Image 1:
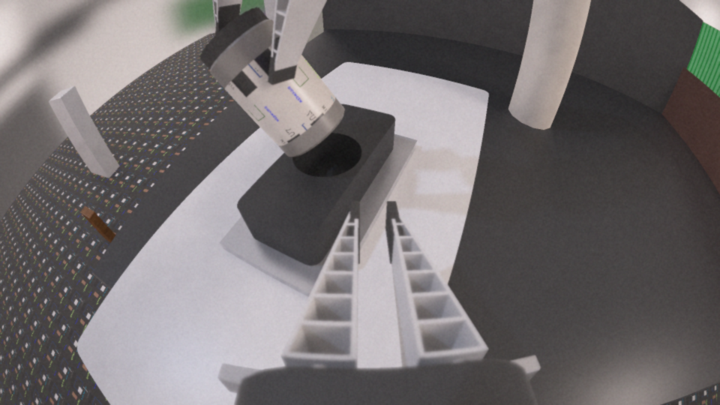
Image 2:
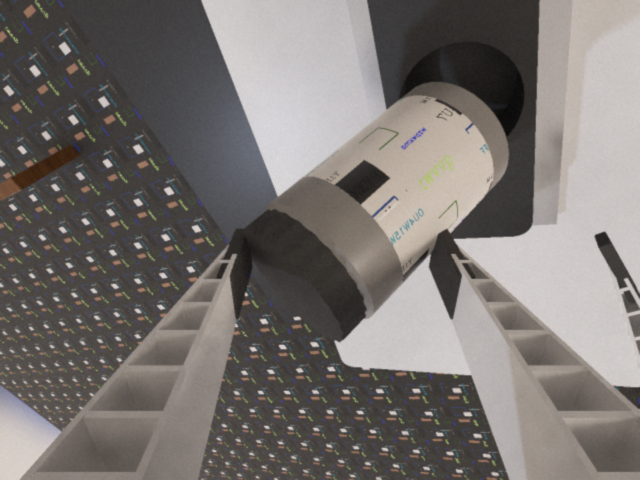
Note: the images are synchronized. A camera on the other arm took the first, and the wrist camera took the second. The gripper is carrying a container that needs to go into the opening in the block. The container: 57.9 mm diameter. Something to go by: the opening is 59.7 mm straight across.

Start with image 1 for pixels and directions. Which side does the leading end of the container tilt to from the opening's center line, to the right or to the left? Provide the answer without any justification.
right
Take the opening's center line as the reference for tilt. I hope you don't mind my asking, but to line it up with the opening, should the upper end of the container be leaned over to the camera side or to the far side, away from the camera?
Camera side
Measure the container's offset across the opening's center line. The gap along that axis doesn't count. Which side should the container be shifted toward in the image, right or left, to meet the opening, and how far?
Right, 6.5 mm
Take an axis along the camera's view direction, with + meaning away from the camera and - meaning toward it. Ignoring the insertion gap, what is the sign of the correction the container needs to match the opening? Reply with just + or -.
+
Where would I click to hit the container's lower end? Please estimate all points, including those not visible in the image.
[316, 132]
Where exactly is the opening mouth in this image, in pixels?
[326, 152]
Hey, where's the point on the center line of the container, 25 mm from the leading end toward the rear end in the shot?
[295, 108]
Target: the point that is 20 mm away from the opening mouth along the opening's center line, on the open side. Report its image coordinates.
[324, 133]
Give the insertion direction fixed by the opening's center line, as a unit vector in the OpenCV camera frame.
[0.02, 0.65, 0.76]
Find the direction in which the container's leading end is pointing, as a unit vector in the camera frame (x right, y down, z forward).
[0.56, 0.63, 0.54]
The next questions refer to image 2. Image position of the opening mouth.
[458, 105]
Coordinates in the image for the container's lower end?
[450, 138]
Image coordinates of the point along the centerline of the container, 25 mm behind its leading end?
[418, 169]
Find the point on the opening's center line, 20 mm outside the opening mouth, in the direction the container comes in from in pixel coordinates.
[457, 120]
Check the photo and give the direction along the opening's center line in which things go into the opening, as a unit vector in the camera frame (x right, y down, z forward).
[0.27, -0.59, 0.76]
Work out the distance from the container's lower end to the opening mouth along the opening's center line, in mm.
24.7
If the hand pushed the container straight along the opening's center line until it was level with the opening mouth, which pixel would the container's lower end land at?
[452, 119]
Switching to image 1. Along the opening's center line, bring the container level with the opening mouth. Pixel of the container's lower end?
[319, 156]
